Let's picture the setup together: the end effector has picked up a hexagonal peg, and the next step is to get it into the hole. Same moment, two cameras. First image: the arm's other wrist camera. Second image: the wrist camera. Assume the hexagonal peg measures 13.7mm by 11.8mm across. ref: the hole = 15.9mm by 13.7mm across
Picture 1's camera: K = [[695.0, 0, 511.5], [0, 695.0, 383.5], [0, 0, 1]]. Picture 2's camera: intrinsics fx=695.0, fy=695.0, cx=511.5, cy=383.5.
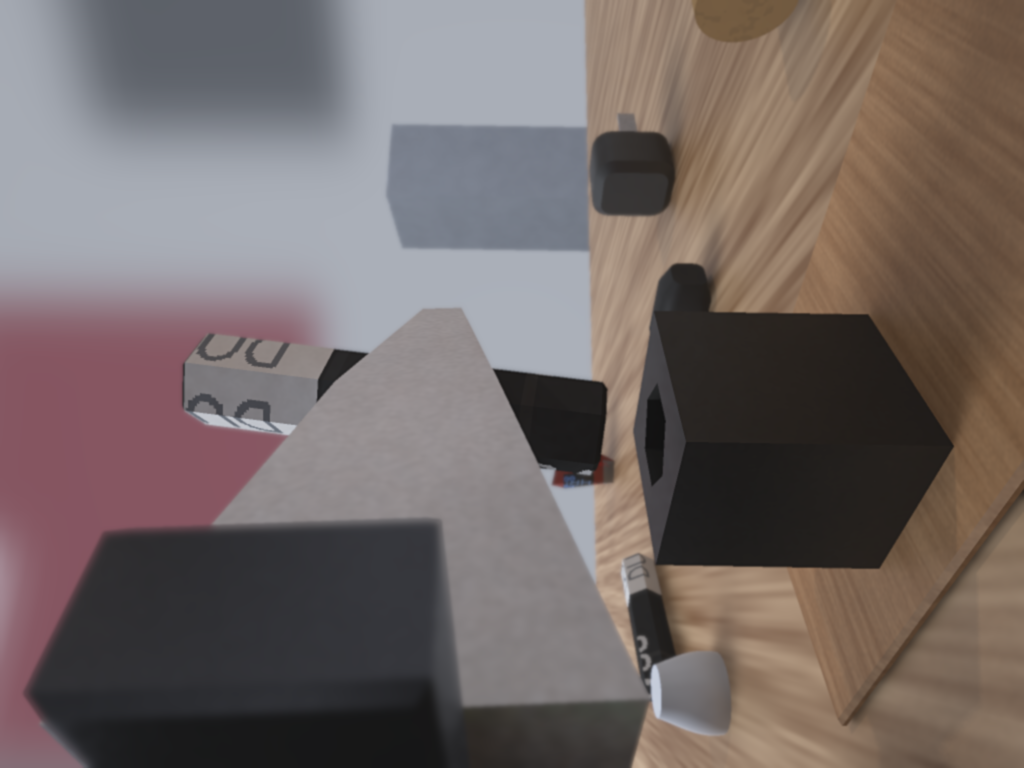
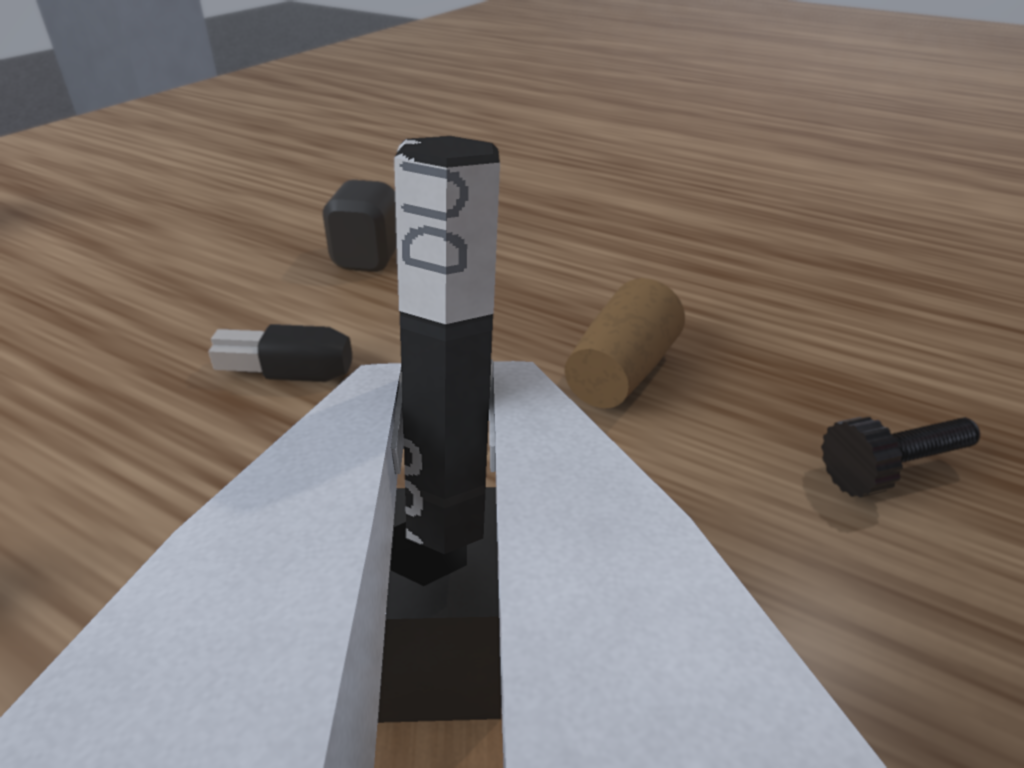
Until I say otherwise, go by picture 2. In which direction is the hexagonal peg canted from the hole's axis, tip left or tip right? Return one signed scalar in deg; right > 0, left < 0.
-3

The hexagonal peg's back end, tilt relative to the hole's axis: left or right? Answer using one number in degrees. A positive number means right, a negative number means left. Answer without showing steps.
3

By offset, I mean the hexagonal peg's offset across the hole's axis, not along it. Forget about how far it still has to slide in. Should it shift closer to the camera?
No

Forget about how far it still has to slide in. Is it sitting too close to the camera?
Yes

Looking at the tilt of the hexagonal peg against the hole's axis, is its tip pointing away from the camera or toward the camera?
toward

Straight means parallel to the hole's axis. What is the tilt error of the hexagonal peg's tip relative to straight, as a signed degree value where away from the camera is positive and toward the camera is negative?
-7°

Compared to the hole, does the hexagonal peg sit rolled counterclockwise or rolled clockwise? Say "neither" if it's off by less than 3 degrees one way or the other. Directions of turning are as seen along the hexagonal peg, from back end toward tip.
neither
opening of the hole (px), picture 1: [654, 435]
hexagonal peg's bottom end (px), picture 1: [602, 429]
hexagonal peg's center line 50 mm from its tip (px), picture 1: [258, 385]
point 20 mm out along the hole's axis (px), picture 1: [518, 433]
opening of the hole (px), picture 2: [426, 547]
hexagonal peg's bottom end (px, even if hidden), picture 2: [446, 526]
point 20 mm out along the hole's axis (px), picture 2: [419, 461]
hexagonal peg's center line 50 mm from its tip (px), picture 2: [448, 219]
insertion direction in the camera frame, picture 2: [-0.02, 0.79, 0.61]
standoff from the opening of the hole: 8.3 mm
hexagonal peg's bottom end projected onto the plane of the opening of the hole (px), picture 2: [447, 559]
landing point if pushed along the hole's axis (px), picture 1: [661, 430]
